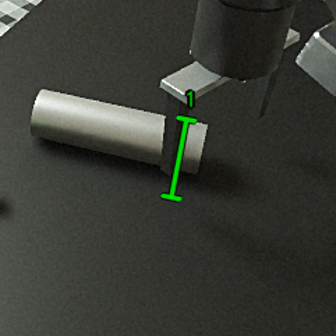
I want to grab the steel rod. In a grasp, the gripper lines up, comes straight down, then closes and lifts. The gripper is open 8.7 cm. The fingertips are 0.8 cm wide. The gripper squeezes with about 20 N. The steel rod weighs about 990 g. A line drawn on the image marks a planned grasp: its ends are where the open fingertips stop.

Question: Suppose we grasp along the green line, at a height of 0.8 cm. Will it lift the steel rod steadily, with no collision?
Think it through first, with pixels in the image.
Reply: Open fingertips: [171, 197] and [186, 119]
Way in: clear.
The fingers overlap it by 2.8 cm from their tips.
Width at the pads: 3.6 cm
Once gripped, the pads press on it head-on.
Weight: about 990 g
Center of mass: [117, 130], 4.7 cm horizontally from the middle of where it's gripped
That's more twist than the pads can resist.
Answer: No
